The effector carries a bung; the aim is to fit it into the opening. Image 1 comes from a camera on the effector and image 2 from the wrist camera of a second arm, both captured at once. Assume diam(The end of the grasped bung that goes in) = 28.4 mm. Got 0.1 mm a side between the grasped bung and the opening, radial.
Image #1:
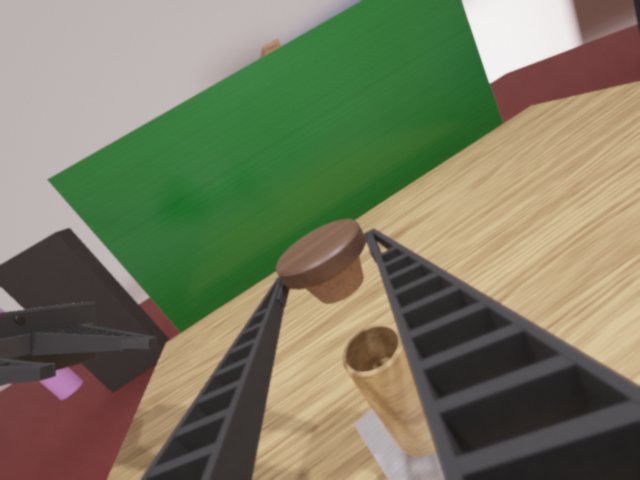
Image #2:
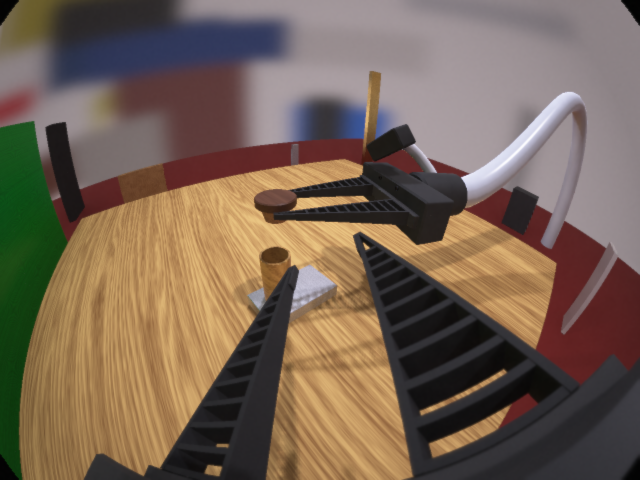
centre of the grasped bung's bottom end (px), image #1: (341, 286)
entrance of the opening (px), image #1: (371, 347)
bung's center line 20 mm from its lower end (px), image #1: (319, 250)
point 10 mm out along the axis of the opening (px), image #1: (362, 332)
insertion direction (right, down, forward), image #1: [0.49, 0.81, 0.31]
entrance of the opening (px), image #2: (274, 254)
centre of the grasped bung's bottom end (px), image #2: (276, 218)
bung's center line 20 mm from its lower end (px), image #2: (275, 199)
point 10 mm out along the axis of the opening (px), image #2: (274, 246)
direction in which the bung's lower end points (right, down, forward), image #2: [-0.04, 0.84, 0.54]
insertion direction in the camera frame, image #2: [-0.04, 0.84, 0.54]
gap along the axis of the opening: 39.7 mm
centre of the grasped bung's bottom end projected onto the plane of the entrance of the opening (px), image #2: (278, 252)
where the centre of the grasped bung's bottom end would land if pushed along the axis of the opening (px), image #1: (380, 350)

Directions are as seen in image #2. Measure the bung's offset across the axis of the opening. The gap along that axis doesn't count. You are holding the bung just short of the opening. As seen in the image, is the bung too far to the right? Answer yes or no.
Yes

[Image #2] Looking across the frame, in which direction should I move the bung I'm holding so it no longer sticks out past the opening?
To the left.

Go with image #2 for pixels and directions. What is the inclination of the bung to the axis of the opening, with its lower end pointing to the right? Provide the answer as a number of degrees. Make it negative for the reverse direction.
0

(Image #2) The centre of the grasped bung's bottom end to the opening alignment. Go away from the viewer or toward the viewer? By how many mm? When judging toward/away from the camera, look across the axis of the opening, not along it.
toward, 4.6 mm

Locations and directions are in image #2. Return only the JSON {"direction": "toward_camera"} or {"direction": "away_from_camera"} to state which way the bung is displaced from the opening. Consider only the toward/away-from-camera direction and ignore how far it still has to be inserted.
{"direction": "away_from_camera"}

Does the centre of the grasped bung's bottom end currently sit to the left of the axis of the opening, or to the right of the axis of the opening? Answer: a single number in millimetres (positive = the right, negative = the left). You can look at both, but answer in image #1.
3.1

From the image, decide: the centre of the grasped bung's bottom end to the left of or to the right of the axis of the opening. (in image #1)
right
